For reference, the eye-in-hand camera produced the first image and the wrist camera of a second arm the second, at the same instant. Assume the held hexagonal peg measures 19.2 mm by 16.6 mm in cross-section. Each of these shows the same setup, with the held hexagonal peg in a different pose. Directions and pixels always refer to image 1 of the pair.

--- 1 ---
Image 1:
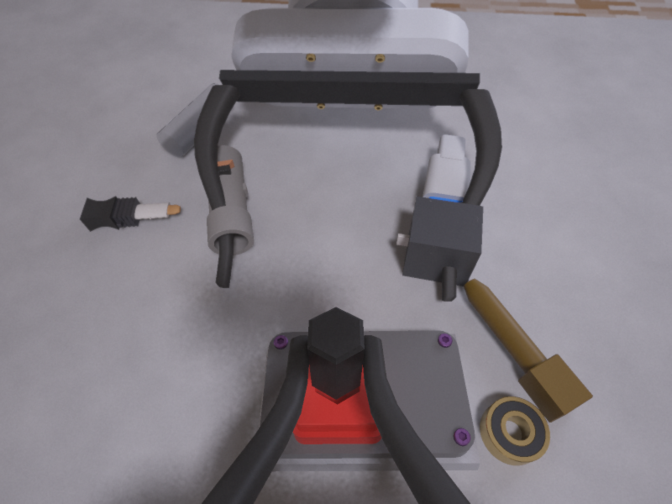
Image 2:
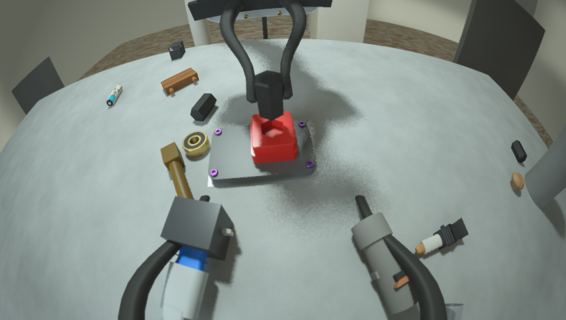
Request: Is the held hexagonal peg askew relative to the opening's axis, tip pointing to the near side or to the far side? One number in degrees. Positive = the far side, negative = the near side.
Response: 0

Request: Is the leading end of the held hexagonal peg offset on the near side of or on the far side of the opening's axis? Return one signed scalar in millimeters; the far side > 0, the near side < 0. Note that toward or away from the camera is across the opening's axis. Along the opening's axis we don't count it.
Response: -3

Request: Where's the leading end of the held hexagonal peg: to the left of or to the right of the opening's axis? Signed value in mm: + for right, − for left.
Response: 0

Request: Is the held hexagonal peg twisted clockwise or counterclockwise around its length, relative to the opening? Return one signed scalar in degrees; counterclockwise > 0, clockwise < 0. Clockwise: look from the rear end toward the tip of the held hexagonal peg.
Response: 0

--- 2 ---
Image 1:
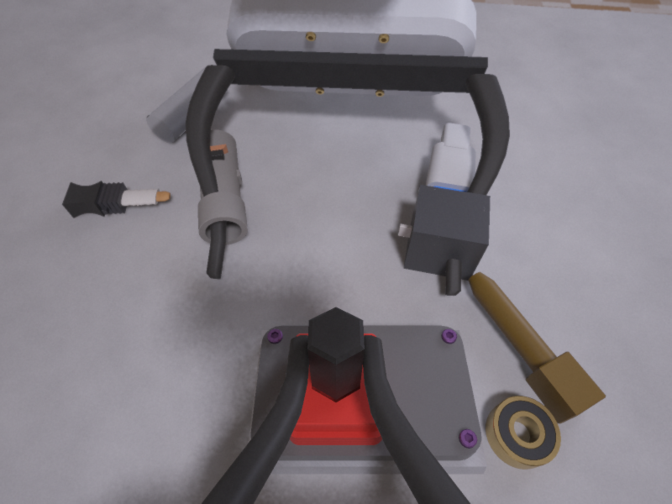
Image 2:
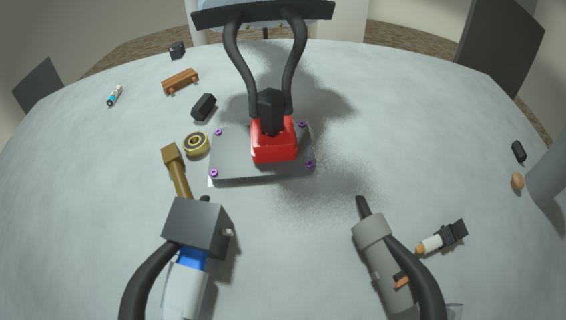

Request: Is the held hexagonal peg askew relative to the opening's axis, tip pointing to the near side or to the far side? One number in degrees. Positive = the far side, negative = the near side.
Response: 0

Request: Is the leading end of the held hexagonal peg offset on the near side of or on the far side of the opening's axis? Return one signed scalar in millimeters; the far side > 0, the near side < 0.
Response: 0

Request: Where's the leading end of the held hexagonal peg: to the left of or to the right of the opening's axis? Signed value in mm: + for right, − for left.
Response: 0

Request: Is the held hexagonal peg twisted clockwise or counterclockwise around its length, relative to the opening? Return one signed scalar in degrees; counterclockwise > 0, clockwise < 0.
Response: 0

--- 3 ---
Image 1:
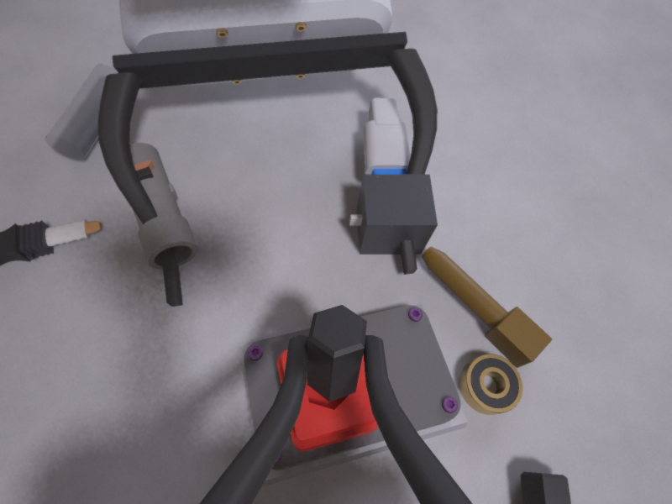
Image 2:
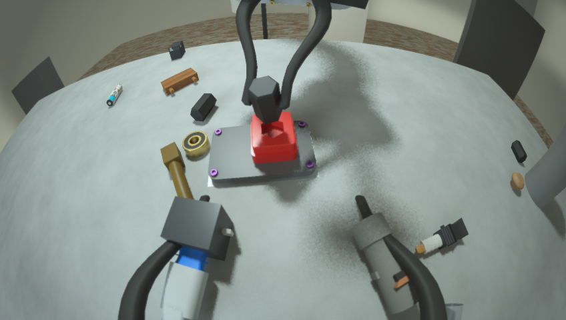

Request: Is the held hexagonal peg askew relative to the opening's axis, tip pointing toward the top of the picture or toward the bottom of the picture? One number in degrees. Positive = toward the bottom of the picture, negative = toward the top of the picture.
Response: 13

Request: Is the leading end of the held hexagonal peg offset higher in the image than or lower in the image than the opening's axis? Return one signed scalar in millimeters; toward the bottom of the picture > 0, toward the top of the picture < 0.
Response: 1

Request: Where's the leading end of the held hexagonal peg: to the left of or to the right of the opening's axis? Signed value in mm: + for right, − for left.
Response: 2

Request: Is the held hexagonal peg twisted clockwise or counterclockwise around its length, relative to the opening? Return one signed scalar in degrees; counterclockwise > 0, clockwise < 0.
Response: -23

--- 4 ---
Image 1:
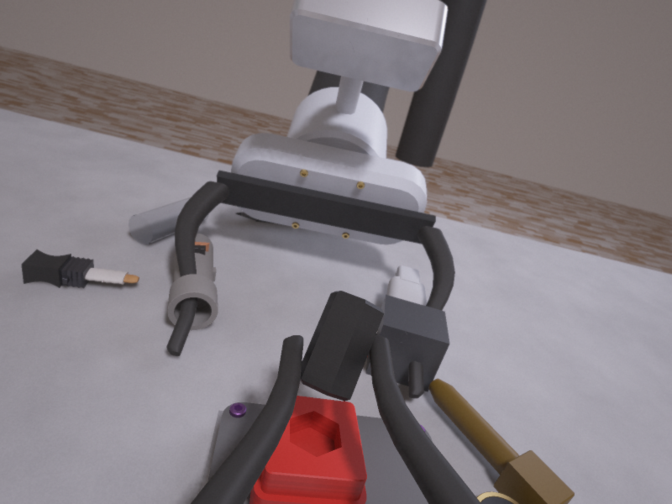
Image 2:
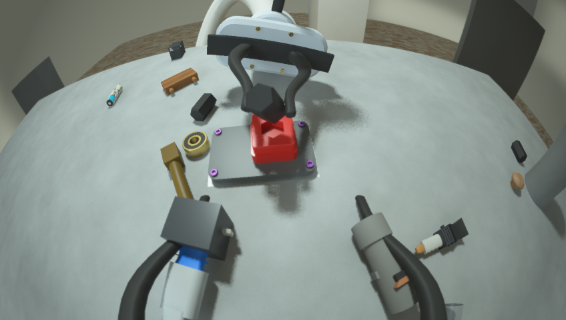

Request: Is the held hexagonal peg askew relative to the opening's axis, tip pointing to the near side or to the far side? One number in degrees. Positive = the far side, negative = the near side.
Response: -33

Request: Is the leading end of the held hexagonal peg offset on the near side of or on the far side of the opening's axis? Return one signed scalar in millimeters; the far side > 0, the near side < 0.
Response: 0

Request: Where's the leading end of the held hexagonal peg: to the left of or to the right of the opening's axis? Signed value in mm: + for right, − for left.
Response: -2

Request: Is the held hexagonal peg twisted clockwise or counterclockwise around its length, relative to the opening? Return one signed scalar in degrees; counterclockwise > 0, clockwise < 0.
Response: -2
